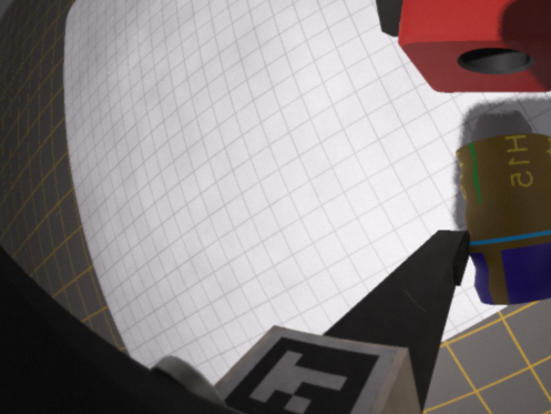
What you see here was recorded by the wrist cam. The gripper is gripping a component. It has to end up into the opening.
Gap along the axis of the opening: 10.1 mm

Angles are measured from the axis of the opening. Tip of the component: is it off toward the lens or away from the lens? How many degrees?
Away from the lens, 5°

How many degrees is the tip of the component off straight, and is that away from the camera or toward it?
5°, away from the camera
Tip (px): (499, 117)

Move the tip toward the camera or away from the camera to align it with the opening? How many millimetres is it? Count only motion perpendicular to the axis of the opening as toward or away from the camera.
Toward, 9.6 mm

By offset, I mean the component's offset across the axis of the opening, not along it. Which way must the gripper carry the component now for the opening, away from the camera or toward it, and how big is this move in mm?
Toward the camera, 9.6 mm.
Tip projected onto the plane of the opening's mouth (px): (499, 76)
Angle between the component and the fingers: 70°

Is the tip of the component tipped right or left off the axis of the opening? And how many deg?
Left, 9°
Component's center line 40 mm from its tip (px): (525, 289)
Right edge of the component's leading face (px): (521, 114)
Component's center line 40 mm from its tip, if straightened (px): (498, 288)
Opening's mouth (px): (495, 62)
